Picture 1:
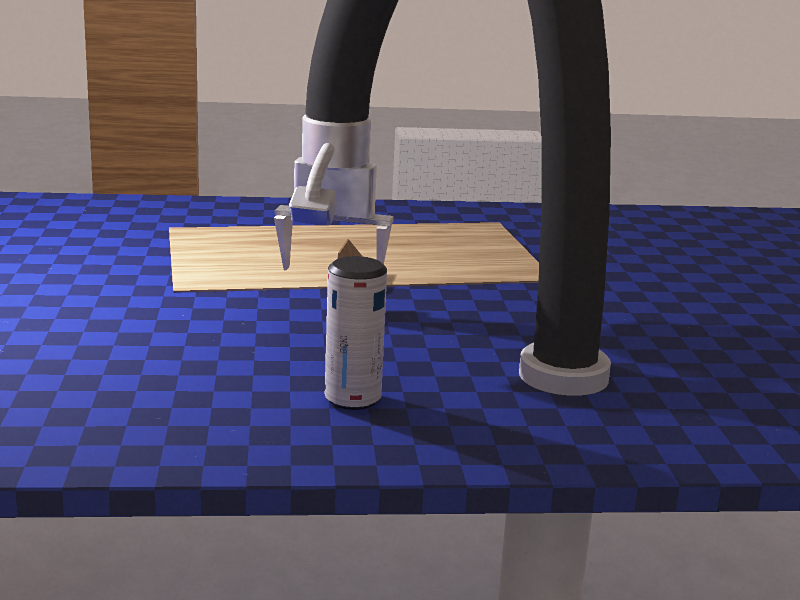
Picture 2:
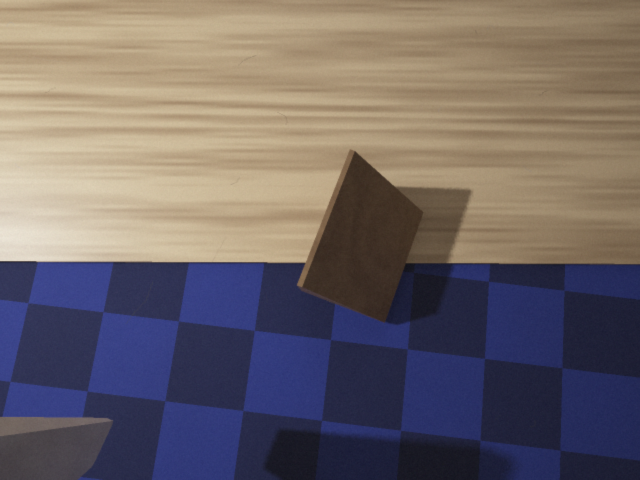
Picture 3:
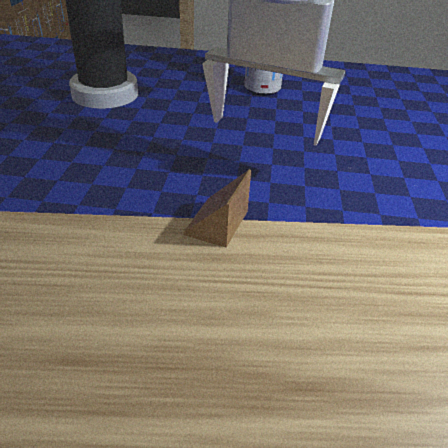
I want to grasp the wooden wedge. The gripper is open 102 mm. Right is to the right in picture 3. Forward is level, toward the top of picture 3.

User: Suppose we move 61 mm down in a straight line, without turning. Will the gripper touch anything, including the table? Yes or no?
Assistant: Yes
